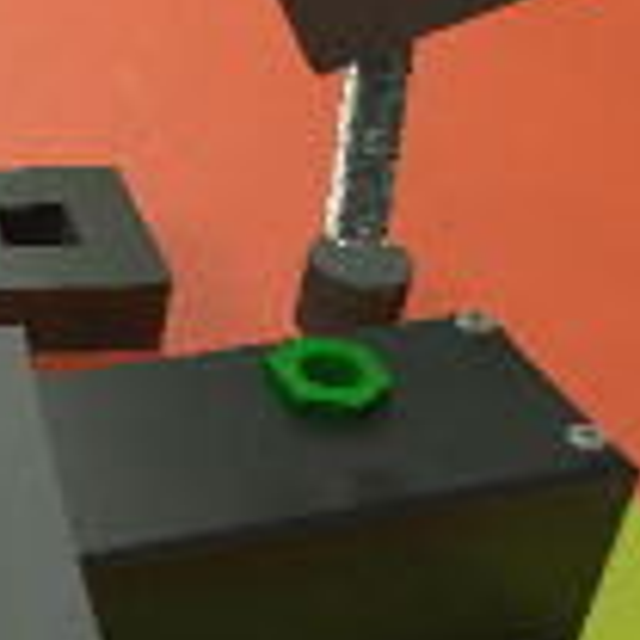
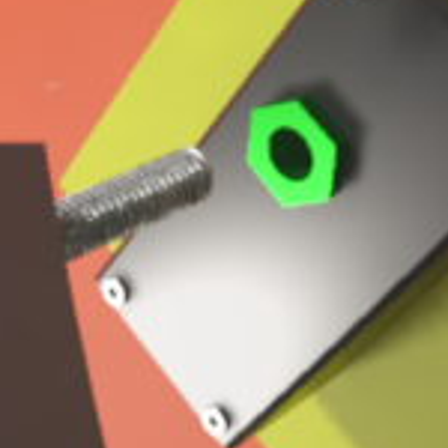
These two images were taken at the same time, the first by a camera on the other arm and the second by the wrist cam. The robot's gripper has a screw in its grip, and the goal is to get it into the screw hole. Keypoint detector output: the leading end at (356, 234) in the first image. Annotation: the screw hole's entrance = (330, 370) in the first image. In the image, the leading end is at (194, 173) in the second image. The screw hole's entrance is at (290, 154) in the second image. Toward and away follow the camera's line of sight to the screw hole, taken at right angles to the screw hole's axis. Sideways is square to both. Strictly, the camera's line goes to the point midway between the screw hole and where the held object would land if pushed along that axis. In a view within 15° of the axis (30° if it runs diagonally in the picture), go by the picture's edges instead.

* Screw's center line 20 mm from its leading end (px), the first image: (376, 90)
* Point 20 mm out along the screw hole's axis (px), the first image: (361, 240)
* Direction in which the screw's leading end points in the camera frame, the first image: [0.01, 0.81, 0.59]
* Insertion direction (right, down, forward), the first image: [-0.07, 0.78, 0.63]
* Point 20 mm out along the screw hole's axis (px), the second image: (199, 204)
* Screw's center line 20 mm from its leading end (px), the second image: (80, 224)
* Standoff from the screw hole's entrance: 18.6 mm
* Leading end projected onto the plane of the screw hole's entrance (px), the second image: (279, 129)
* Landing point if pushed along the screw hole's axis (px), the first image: (327, 353)
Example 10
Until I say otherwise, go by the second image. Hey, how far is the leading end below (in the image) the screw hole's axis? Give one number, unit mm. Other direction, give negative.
-3.9
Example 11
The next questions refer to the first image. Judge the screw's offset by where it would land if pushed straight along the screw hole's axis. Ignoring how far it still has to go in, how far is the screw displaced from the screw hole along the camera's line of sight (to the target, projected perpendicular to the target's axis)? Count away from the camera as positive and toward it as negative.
+3.8 mm
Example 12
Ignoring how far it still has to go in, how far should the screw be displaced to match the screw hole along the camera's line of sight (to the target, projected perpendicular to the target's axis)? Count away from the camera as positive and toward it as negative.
-3.8 mm
